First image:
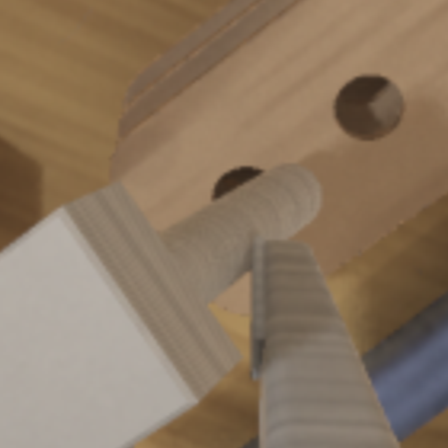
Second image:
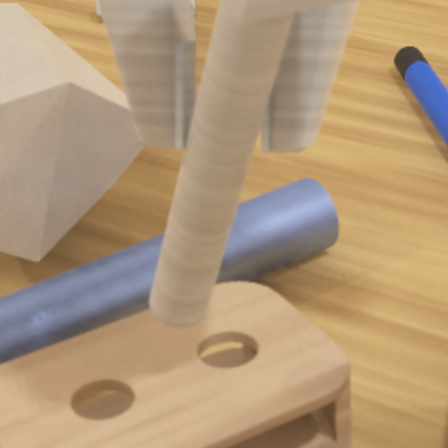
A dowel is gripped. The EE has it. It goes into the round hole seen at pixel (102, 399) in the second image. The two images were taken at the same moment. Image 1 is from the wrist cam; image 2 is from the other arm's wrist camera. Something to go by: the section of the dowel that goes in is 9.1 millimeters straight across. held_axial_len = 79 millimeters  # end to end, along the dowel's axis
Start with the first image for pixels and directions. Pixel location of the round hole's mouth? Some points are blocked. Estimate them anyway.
(369, 108)
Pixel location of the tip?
(290, 195)
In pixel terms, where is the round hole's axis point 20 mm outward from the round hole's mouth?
(383, 163)
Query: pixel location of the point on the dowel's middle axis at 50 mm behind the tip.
(167, 279)
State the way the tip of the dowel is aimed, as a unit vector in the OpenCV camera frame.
[0.30, -0.18, 0.94]
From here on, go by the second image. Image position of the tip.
(178, 304)
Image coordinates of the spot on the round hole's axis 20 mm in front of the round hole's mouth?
(87, 294)
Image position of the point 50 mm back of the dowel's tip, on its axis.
(241, 66)
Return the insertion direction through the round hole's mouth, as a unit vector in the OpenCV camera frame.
[0.05, 0.84, 0.55]
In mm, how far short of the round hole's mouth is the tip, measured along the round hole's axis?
13.4 mm
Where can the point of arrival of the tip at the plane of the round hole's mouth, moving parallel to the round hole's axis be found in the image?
(185, 372)
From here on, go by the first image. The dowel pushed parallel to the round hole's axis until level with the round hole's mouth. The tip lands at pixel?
(286, 157)
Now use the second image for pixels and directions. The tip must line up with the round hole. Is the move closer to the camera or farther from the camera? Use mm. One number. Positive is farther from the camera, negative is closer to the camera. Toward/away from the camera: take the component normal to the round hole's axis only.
-4.1
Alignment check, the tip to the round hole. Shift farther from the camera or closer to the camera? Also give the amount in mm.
closer, 4.1 mm
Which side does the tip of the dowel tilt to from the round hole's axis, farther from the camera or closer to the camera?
farther
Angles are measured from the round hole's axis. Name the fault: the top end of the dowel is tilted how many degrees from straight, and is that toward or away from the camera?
19 degrees toward the camera
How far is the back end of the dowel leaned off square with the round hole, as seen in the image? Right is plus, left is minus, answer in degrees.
12°
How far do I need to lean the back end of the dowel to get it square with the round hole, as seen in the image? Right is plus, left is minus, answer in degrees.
-12°
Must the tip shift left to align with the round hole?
yes
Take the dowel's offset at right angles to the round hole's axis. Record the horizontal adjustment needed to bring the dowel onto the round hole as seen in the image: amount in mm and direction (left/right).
13.6 mm left
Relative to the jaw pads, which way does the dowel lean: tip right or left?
left
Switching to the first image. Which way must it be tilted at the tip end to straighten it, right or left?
left
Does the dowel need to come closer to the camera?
Yes.
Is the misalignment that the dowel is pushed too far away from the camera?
Yes
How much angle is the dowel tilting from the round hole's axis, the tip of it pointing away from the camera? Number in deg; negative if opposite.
18
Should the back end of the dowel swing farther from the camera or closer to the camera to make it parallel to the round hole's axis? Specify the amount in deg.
farther, 18°
